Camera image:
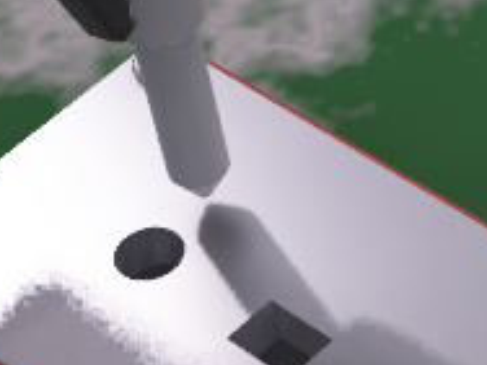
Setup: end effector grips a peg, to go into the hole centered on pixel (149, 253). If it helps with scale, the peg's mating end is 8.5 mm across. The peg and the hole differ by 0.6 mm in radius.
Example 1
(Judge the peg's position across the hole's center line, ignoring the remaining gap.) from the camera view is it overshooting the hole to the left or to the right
to the right

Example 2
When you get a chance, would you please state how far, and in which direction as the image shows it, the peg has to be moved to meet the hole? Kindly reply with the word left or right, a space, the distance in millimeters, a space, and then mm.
left 9.4 mm

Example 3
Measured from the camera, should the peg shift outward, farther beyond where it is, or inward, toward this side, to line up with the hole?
Inward

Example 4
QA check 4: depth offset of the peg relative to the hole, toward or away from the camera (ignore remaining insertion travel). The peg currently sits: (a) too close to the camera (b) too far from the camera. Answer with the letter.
b

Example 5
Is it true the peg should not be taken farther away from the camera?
Yes
